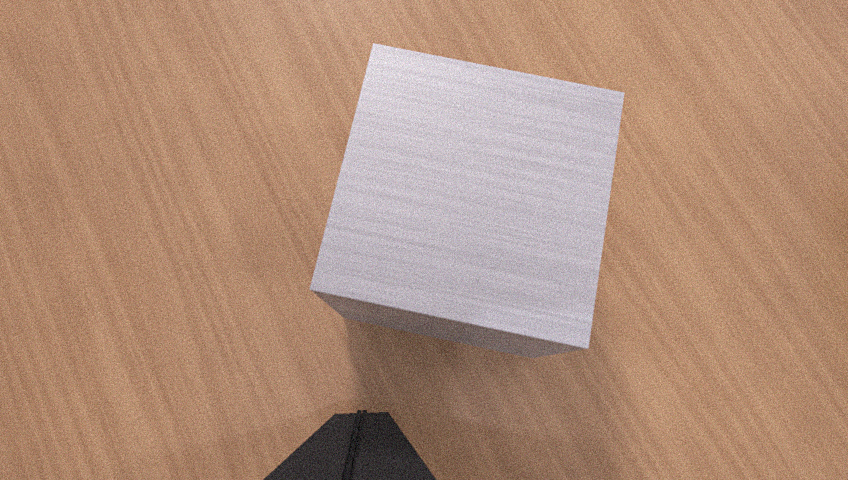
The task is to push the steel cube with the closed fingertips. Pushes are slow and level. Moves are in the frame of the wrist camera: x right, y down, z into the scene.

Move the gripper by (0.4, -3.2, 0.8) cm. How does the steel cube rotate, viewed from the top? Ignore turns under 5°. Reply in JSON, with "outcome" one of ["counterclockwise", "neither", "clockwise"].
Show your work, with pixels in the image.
The push goes from (363, 433) to (387, 258).
In the image, it goes mostly up.
The center of mass is at (463, 221). Projected to the push's height, it's at (457, 240).
The push's line passes left of the center of mass.
Pushing up, left of the center of mass, turns it clockwise.
Answer: {"outcome": "clockwise"}
